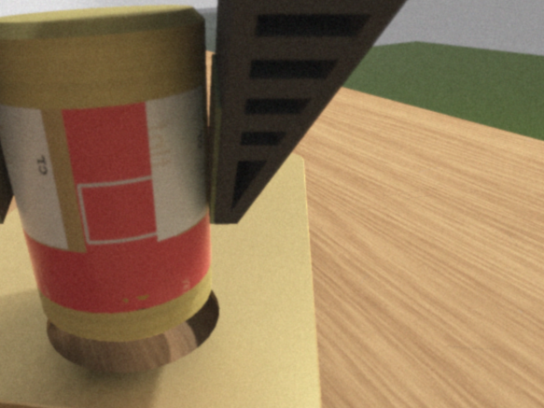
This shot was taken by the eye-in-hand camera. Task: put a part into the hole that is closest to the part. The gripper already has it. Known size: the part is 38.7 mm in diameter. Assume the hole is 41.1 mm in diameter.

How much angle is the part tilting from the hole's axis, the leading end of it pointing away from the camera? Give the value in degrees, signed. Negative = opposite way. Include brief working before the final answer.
If it were straight, the part would be seen about 56° from end-on
It's seen about 56° from end-on
Its top leans 56 - 56 = 0°
=> 0
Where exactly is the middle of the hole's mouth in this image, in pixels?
[133, 310]
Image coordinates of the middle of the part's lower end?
[128, 291]
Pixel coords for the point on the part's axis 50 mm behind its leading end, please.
[97, 62]
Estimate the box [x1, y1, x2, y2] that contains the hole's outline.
[46, 265, 219, 372]
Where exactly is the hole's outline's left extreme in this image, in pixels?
[46, 323]
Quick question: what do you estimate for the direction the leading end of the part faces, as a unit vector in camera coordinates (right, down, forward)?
[0.05, 0.87, 0.50]
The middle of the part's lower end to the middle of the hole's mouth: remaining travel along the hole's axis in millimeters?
6.3 mm
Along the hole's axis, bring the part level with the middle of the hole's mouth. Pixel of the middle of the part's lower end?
[131, 313]
